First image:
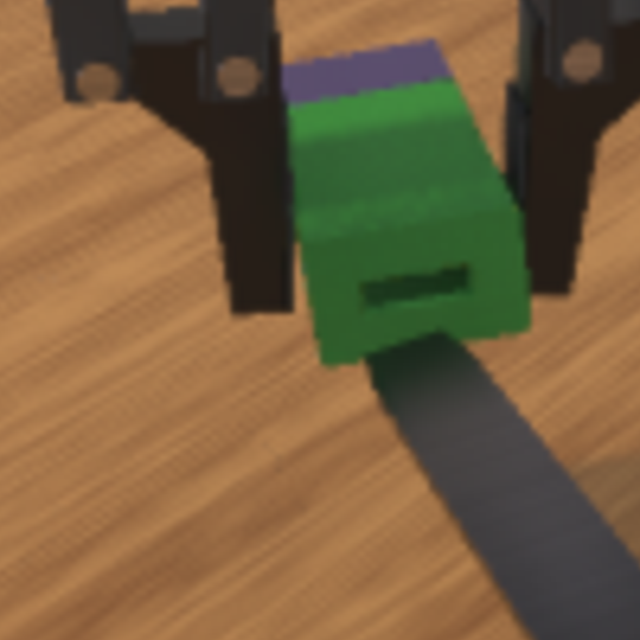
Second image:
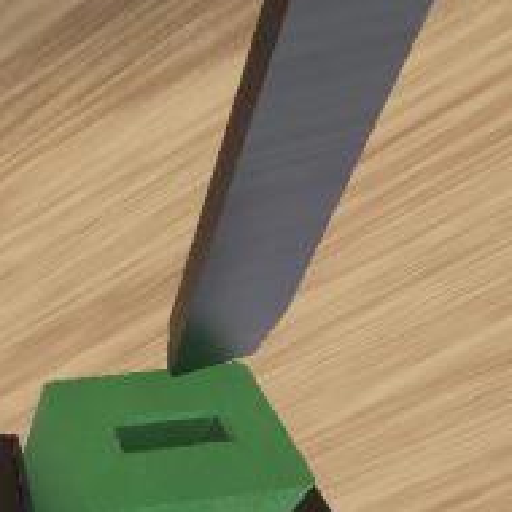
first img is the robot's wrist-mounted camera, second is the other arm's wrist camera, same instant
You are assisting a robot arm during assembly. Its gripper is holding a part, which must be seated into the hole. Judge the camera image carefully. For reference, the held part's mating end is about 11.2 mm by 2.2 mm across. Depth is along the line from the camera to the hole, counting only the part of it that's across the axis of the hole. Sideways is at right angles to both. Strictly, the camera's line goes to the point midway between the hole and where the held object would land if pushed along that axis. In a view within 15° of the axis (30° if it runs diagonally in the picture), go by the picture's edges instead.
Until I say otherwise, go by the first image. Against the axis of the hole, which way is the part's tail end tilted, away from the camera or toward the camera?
toward
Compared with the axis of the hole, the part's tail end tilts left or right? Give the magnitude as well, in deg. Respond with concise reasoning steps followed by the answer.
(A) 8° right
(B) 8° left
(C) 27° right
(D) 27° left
Tip at (403, 346)
50 mm back along its center line: (550, 554)
If it were straight, that would be at (475, 596)
The difference has a component of 83.0 px right
At about 11.56 px/mm, that's 83.0 / 11.56 = 7.2 mm
Its tail end leans asin(7.2 / 50) = 8° that way, so its tip points left
Answer: A
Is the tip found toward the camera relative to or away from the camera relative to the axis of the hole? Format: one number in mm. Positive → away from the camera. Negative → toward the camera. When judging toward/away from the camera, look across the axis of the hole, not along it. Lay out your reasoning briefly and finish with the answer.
The first image: tip at (403, 346), hole at (418, 288)
The second image: tip at (210, 361), hole at (172, 430)
Let g be the gap along the axis, d the offset away from the first image's camera, and s the offset to the right in the first image
s ≈ -3.6 mm
In the first image it looks 5.5 mm out along the axis: 0.43 g + 0.91 d + 0.02 s = 5.5
In the second image it looks 8.2 mm out along the axis: 0.62 g + 0.47 d - 0.62 s = 8.2
Solving: g = 7.8 mm, d = 2.5 mm
Answer: +2.5
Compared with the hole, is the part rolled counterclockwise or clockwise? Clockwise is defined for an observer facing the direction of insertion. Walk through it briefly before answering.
Across its tip, its midline runs from (363, 360) to (442, 333)
Matched to the hole, that would run from (363, 356) to (442, 337)
So it's rolled about 6° counterclockwise
Answer: counterclockwise
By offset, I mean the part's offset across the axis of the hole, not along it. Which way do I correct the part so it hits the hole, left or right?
right
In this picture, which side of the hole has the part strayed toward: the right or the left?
It has strayed toward the left.
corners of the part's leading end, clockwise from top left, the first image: (362, 355), (441, 328), (443, 337), (365, 364)
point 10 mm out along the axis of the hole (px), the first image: (431, 326)
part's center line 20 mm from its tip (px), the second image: (260, 232)
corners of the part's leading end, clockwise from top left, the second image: (166, 368), (247, 345), (254, 354), (172, 377)
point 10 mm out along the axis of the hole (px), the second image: (202, 374)
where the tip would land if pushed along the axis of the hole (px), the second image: (188, 403)
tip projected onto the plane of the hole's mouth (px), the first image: (394, 317)
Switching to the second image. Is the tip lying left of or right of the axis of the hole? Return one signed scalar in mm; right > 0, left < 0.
+0.1
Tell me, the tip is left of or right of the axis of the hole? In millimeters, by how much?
0.1 mm right
